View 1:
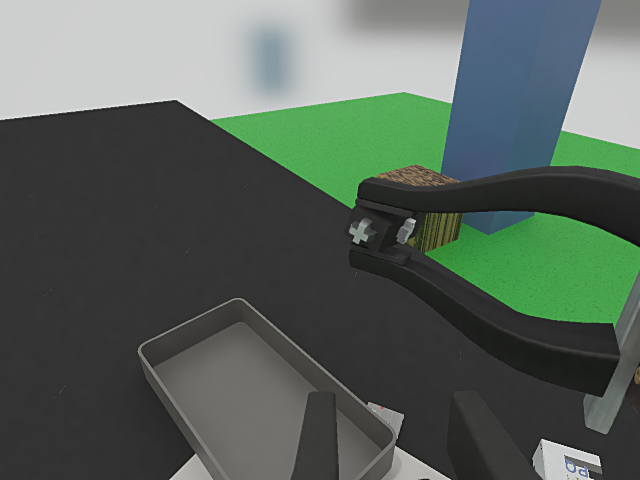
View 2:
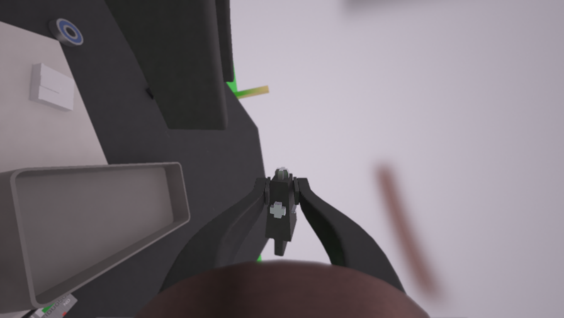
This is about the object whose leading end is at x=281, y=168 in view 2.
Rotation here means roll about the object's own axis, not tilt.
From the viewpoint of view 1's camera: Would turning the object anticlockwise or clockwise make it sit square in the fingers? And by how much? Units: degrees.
14° anticlockwise
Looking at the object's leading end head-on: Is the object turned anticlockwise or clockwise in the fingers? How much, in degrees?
14° clockwise
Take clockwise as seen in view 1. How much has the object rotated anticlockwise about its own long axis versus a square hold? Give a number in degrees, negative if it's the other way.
-14
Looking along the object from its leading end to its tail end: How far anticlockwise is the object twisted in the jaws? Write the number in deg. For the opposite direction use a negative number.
-14
